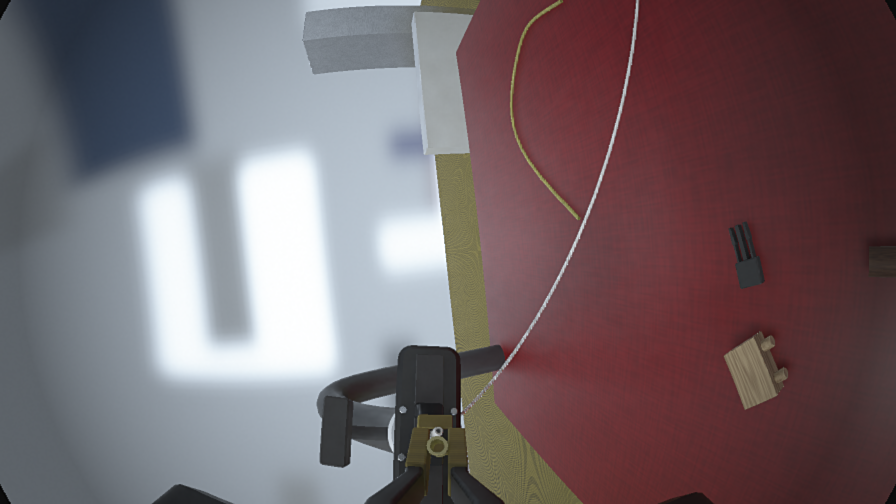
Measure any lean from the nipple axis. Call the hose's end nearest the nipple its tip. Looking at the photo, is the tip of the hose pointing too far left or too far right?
It's pointing too far right.
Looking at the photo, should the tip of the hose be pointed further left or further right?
It should be pointed further left.
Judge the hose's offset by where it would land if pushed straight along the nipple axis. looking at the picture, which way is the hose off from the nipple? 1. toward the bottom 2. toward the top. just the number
1
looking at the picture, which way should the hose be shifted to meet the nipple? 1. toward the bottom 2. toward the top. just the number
2
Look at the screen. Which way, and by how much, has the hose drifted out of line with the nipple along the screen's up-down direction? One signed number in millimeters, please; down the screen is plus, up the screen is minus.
+9 mm
